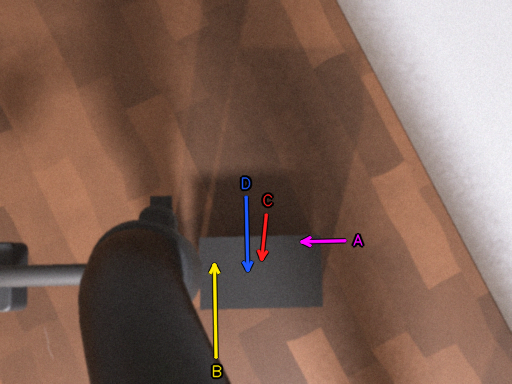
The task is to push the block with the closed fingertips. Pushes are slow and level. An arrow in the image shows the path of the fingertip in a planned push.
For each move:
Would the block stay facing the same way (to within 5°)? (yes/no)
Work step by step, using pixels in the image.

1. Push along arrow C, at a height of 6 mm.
Center of mass: [260, 272]
Path: [266, 214] to [261, 259]
The line of the push goes through the center of mass.
That leaves almost no lever to turn it.
Answer: yes
